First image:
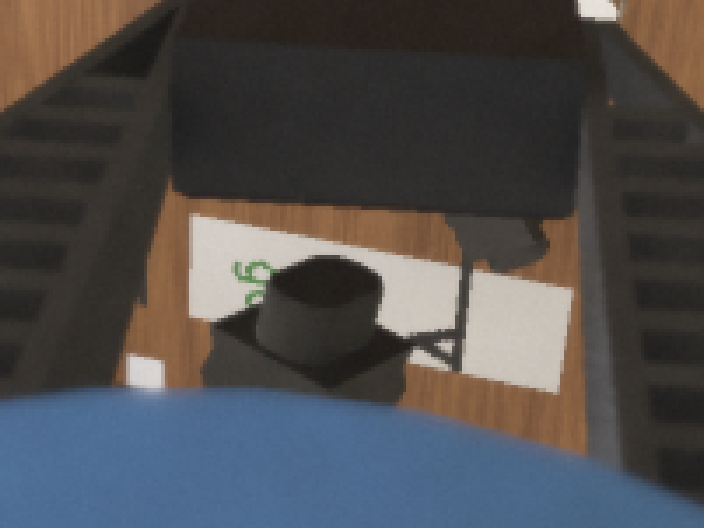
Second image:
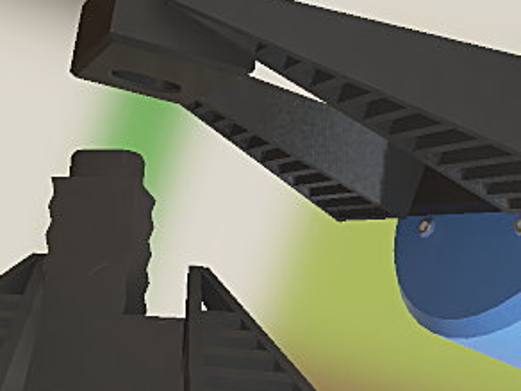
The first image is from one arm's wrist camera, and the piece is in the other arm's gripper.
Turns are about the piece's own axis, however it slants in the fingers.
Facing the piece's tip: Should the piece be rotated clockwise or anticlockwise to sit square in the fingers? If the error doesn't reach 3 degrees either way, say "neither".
Anticlockwise
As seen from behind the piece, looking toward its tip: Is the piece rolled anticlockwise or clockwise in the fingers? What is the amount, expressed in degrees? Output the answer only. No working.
Anticlockwise, 14 degrees
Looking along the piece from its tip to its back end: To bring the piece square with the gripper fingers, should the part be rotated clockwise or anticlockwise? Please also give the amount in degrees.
Anticlockwise, 14 degrees
